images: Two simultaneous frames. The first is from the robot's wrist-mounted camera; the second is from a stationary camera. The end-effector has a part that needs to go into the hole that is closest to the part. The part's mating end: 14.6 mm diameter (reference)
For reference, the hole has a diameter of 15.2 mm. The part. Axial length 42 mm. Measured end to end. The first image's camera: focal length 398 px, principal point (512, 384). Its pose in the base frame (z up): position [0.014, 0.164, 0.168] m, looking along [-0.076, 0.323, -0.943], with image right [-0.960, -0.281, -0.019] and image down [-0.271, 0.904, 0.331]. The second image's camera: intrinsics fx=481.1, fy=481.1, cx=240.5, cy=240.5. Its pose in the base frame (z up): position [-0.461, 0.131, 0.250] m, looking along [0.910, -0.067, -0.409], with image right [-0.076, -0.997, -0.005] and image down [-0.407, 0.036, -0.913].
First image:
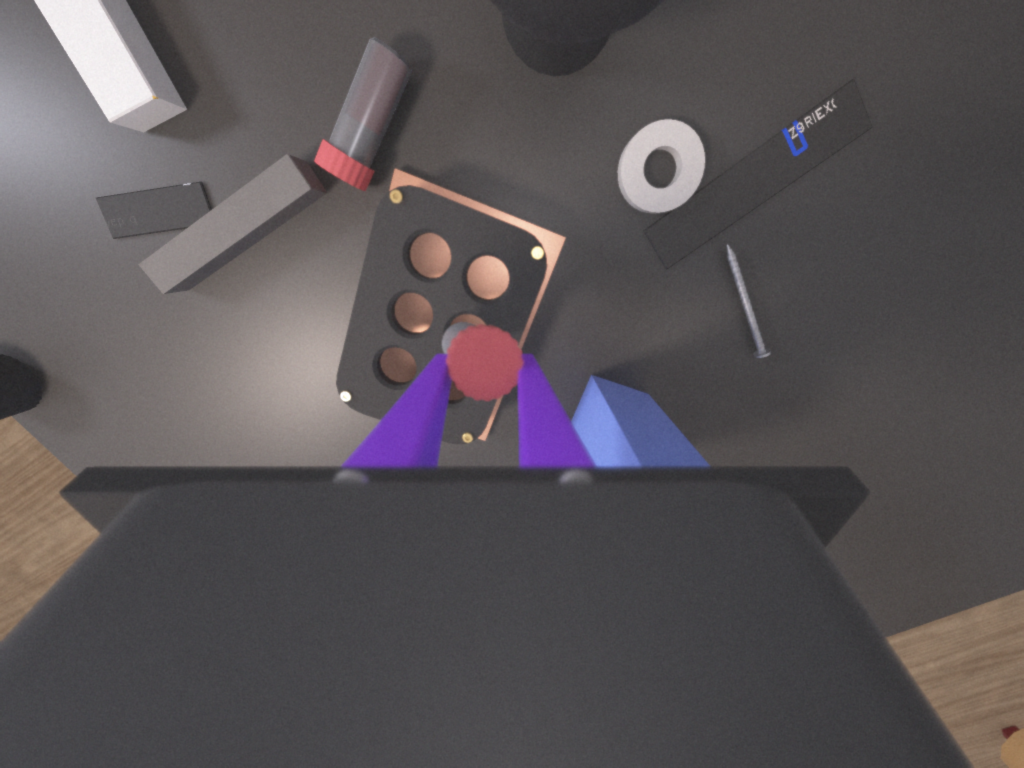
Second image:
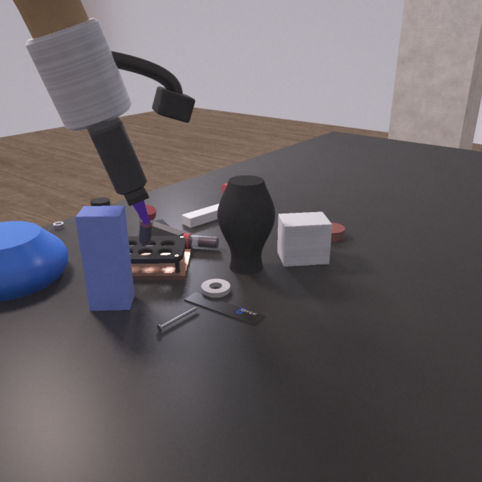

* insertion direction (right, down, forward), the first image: [0.02, -0.33, 0.94]
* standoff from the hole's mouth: 12 mm
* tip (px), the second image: (144, 241)
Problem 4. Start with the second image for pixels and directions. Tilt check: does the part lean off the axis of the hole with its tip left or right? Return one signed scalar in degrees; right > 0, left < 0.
-8
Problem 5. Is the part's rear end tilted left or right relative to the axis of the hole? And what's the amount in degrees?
right, 8°
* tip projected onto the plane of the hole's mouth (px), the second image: (145, 251)
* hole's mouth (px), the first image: (467, 335)
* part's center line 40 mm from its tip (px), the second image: (147, 211)
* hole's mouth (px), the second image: (145, 251)
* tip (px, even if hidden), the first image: (463, 343)
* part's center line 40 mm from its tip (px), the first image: (485, 362)
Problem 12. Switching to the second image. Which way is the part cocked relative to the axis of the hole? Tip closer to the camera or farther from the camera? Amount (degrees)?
farther, 15°
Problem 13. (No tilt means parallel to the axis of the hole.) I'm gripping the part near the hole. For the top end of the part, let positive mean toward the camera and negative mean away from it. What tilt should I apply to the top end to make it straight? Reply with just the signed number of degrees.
-15
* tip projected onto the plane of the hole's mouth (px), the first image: (467, 335)
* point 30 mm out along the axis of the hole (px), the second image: (143, 226)
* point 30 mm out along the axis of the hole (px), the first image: (455, 357)
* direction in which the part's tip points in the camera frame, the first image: [-0.25, -0.22, 0.94]
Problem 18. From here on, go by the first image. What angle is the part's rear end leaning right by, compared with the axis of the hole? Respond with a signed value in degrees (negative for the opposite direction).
16
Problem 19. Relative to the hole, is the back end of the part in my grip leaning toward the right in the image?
Yes
